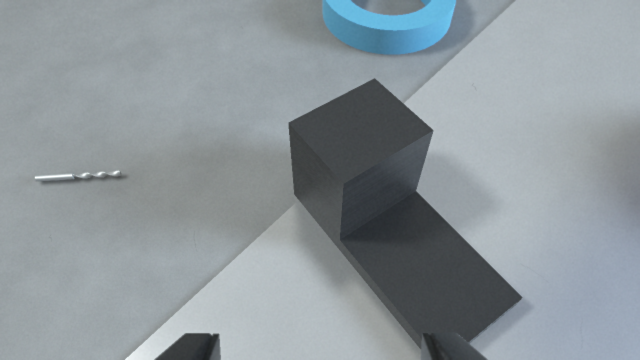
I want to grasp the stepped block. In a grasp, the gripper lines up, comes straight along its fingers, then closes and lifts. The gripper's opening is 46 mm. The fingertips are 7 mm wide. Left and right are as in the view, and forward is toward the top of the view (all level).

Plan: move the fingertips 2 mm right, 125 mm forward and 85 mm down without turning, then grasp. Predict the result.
A finger hits the stepped block on the way in.
